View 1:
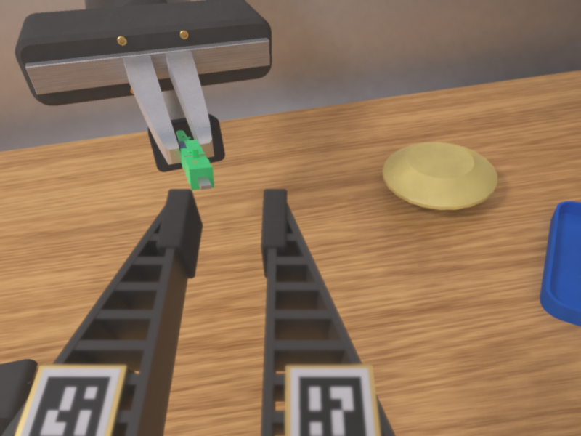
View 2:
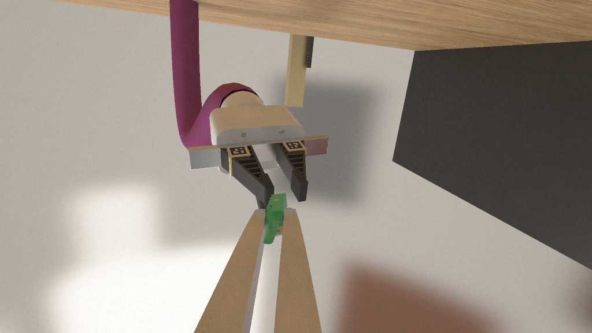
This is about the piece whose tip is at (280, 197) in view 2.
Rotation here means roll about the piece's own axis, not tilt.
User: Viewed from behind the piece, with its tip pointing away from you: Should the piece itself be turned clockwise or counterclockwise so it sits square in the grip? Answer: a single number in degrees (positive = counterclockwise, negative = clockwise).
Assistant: -5
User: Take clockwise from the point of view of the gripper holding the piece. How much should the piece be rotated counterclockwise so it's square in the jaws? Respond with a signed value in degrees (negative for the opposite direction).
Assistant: -5
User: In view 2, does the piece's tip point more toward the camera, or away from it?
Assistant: away
